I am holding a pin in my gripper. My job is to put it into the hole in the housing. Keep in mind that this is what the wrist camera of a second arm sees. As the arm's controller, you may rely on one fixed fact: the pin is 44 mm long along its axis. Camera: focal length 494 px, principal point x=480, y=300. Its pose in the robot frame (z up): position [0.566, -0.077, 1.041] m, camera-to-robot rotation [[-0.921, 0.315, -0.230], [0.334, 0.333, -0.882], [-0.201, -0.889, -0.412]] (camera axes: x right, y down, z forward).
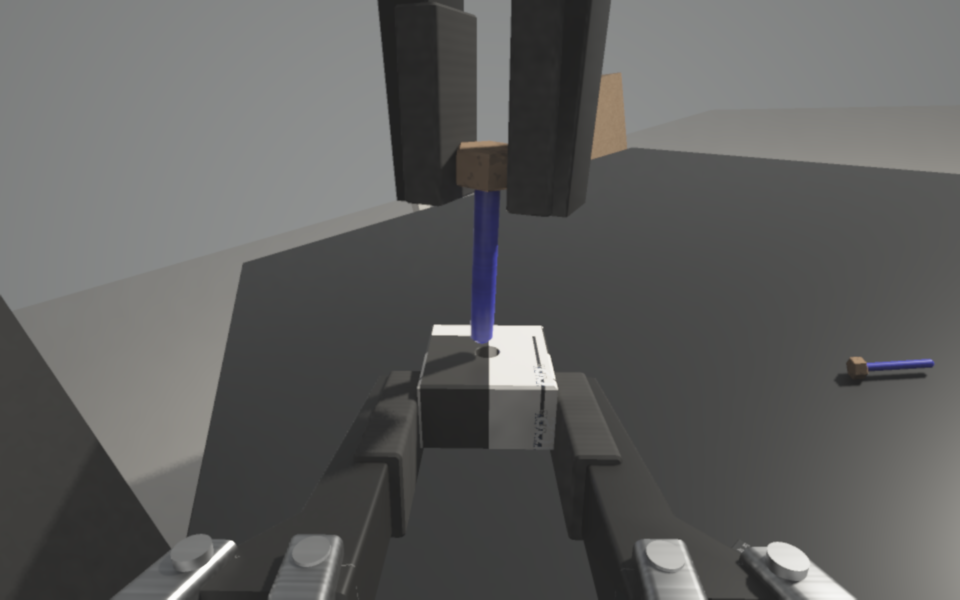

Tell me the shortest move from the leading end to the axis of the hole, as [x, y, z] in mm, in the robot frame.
[-1.4, 0.2, -0.3]
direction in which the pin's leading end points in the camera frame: [-0.03, 0.88, 0.48]

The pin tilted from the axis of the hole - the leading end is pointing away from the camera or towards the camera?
away

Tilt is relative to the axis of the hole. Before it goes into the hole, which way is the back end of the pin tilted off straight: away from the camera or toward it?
The back end is tilted 5.8° toward the camera.
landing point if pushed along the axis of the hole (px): x=481, y=352

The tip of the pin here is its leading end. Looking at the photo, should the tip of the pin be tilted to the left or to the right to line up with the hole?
To the right.
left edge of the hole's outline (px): x=475, y=351

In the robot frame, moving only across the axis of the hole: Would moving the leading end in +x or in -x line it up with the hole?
-x

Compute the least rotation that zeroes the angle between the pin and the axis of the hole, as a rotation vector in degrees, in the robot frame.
[6, 0, 1]
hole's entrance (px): x=487, y=351
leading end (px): x=481, y=339
